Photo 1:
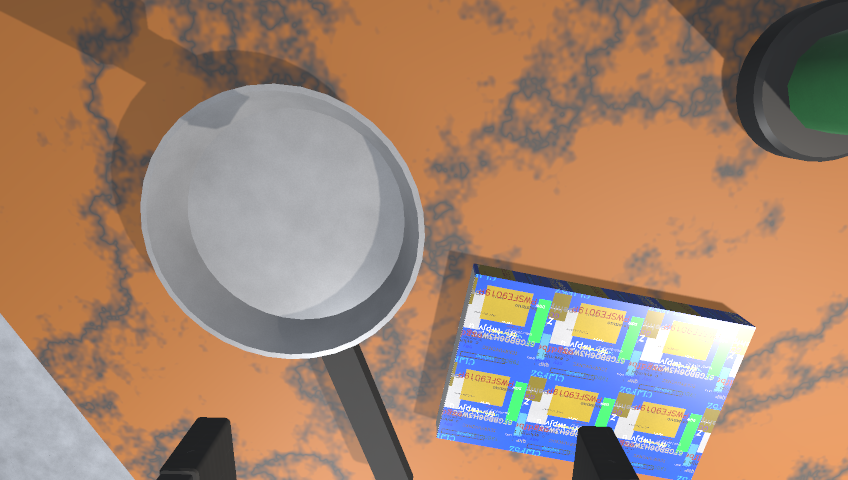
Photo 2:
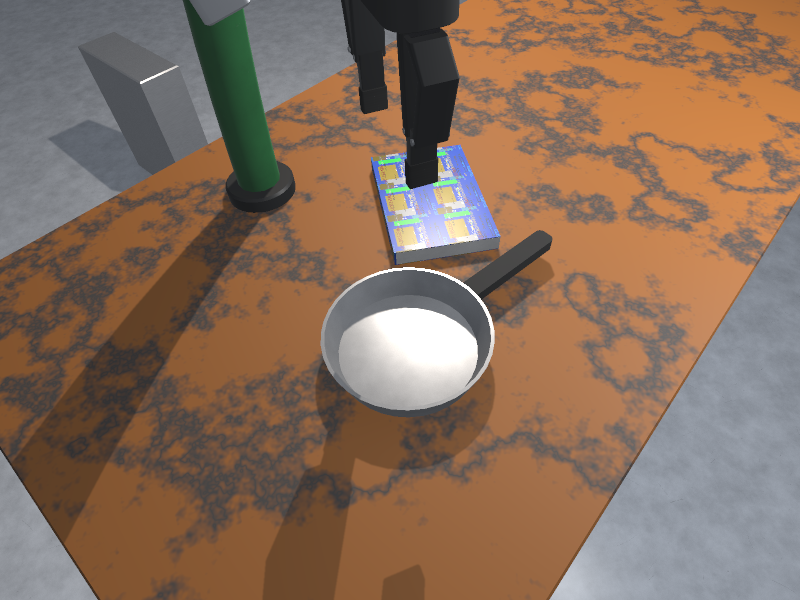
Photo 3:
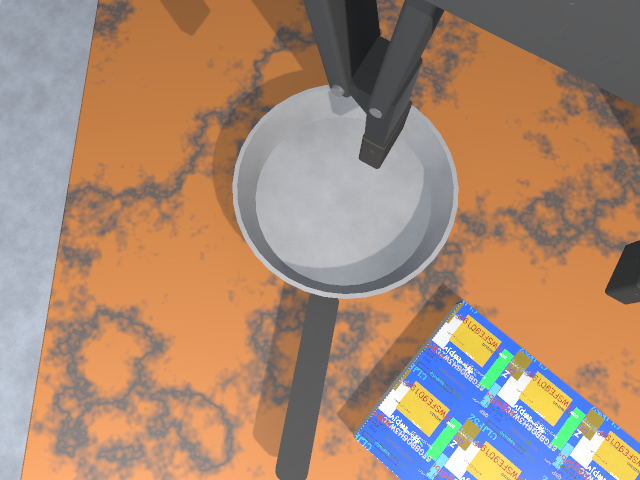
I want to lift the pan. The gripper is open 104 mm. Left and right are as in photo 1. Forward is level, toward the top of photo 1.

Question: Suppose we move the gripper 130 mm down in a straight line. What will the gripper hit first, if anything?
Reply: Nothing
